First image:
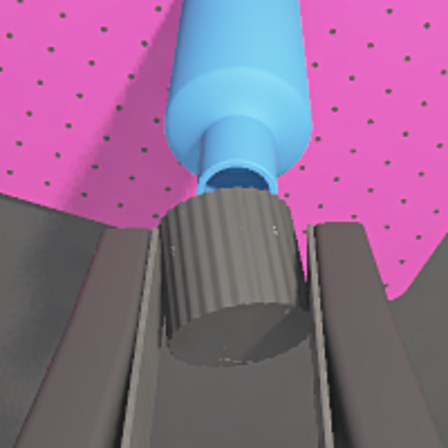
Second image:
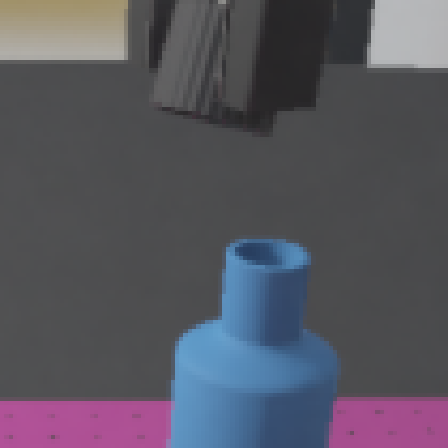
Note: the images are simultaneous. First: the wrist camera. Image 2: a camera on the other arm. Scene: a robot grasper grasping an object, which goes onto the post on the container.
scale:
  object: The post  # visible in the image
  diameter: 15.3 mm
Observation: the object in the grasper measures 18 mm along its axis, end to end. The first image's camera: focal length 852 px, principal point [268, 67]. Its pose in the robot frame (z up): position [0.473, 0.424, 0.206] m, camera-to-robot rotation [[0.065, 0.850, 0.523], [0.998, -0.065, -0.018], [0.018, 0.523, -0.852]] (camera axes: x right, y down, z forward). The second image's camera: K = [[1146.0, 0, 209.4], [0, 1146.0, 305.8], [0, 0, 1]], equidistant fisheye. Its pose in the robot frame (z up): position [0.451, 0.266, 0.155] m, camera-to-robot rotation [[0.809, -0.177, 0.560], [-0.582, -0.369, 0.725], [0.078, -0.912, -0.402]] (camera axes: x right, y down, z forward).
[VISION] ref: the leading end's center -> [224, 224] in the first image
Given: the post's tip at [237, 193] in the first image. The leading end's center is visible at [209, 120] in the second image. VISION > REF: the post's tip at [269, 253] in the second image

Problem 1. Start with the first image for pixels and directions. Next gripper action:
Tilt the object's rear end 10 deg left and 18 deg toward the camera, pivoting on its leading end. Move the object 2.0 mm right and 15.7 mm away from the camera. Then push it straight on.
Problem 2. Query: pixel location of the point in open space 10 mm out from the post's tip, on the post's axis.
[236, 229]
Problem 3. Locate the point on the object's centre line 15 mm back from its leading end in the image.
[239, 317]
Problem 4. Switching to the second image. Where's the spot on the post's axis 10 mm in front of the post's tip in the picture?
[274, 201]
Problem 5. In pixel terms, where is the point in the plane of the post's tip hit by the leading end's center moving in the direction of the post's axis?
[198, 267]
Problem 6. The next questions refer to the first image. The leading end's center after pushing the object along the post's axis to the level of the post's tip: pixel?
[228, 124]
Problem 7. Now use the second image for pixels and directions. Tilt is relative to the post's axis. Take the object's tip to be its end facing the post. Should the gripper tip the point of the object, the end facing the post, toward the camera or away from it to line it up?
Away from it
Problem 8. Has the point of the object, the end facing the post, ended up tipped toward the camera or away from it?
Toward the camera
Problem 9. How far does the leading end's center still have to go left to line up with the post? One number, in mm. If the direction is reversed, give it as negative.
-12.2
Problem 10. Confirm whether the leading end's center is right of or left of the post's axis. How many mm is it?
left, 12.2 mm
